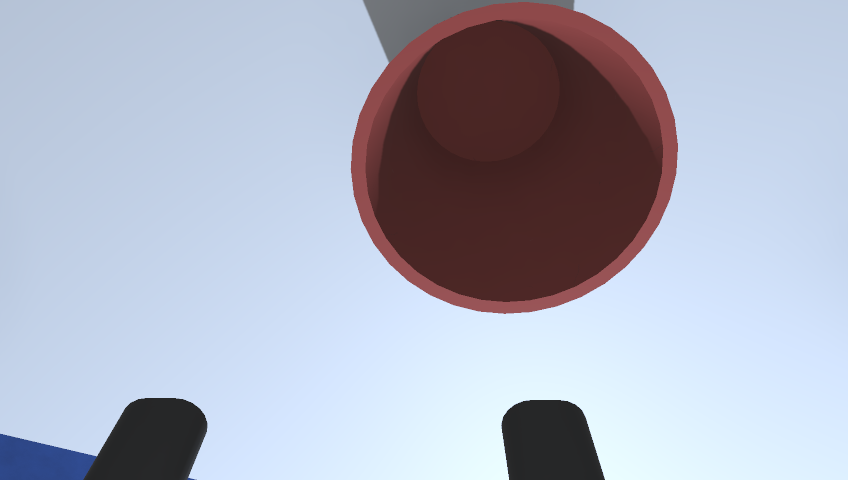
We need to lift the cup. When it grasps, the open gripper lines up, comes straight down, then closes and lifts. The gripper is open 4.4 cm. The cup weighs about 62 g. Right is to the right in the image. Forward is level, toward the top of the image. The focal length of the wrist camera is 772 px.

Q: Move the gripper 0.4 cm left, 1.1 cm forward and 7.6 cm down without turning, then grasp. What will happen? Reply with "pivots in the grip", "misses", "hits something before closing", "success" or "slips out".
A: misses

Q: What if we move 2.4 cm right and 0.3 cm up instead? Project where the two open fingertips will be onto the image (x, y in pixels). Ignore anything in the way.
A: [363, 437] and [663, 438]

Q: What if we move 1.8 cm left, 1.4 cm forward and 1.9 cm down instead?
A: [120, 279] and [386, 280]

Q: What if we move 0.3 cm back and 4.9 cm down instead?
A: [268, 289] and [477, 290]

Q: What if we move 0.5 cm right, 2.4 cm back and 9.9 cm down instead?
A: [326, 272] and [482, 273]
